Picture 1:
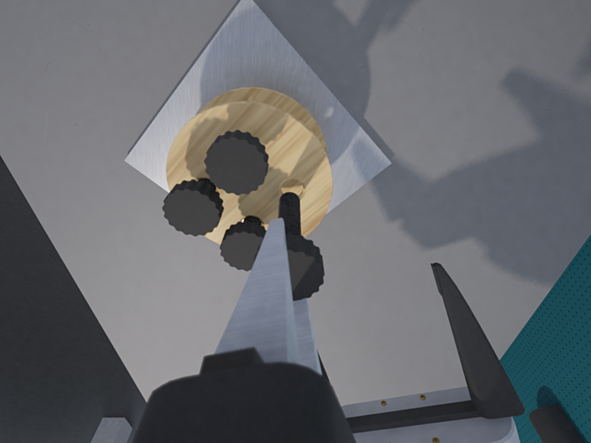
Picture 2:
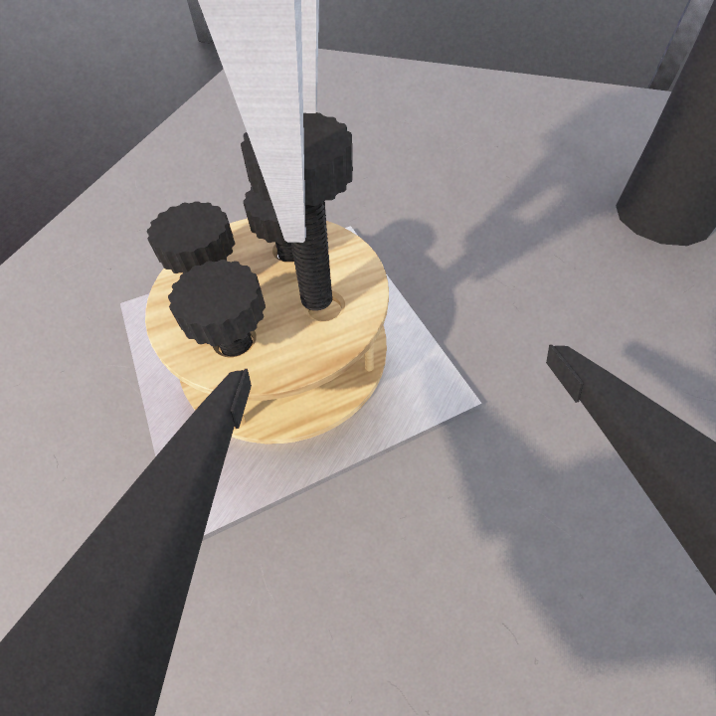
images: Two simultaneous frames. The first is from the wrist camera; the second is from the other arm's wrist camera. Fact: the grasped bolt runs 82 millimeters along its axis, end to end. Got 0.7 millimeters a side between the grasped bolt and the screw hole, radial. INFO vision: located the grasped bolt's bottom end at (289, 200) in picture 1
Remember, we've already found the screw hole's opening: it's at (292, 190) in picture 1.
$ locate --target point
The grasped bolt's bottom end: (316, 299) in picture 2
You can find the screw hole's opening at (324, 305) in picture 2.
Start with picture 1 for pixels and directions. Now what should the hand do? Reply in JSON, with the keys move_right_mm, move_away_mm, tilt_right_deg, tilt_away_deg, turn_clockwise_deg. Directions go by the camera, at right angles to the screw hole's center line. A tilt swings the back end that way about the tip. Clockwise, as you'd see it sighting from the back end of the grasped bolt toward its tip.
{"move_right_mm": 1.5, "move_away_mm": -4.1, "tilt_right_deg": -1, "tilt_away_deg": 1, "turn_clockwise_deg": 0}
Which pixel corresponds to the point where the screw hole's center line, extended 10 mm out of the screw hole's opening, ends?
(291, 196)
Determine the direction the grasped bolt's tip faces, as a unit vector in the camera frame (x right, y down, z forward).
[-0.01, -0.56, 0.83]
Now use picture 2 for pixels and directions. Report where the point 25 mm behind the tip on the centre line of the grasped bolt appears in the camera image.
(312, 261)
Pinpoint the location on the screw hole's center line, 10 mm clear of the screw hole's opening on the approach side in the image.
(322, 292)
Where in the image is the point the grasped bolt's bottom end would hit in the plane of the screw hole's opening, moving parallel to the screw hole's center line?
(318, 310)
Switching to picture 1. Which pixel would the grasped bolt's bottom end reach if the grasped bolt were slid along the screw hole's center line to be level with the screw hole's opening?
(289, 195)
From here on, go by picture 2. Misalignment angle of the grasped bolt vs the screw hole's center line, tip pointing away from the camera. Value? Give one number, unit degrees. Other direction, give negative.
0
